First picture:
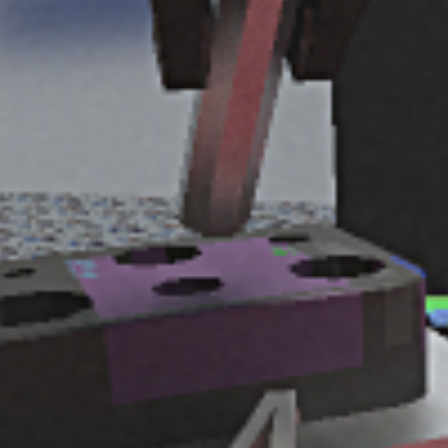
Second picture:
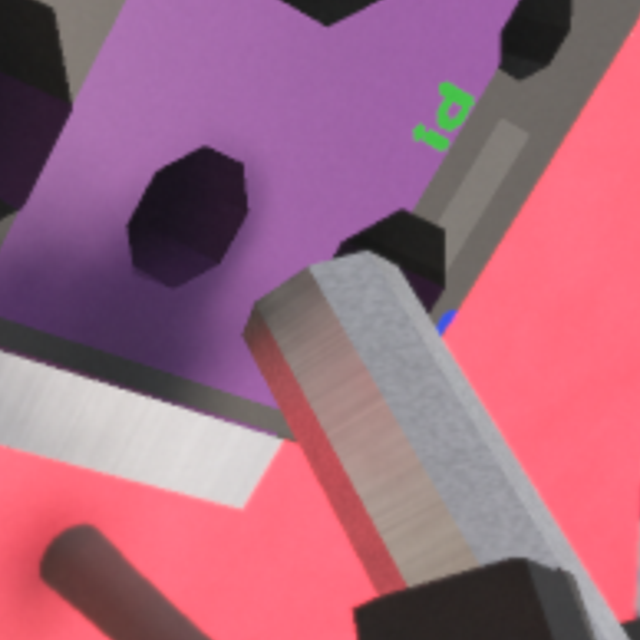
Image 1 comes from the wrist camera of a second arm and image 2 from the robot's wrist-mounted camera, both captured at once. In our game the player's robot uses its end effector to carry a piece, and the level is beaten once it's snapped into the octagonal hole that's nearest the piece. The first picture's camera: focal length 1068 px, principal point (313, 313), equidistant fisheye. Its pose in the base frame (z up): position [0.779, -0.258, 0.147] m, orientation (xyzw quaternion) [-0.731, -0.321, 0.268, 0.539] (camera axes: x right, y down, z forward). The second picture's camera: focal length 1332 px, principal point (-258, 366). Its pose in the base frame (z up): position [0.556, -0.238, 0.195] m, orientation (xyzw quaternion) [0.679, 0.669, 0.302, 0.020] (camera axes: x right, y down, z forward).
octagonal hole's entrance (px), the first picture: (188, 286)
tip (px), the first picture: (212, 215)
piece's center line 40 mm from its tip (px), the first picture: (246, 42)
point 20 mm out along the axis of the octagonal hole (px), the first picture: (181, 190)
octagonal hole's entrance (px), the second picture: (188, 219)
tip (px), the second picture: (318, 301)
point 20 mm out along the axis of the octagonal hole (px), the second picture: (332, 294)
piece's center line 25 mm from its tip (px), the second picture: (447, 528)
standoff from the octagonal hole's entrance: 14.6 mm
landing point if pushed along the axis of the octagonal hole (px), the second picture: (216, 247)
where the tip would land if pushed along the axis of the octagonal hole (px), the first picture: (217, 284)

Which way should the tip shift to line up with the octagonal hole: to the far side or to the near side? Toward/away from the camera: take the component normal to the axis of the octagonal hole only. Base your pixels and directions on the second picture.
near side

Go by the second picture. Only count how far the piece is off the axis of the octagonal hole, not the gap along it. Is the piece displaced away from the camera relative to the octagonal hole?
Yes

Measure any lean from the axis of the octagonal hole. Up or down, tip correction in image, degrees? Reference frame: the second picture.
Down 28°

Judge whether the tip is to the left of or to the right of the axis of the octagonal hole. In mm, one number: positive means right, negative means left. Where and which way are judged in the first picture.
+5.9

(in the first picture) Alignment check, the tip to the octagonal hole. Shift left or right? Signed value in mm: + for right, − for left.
-5.9

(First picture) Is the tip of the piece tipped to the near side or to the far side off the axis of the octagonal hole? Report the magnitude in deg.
far side, 27 deg

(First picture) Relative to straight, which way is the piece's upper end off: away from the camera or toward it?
Its upper end is off toward the camera.
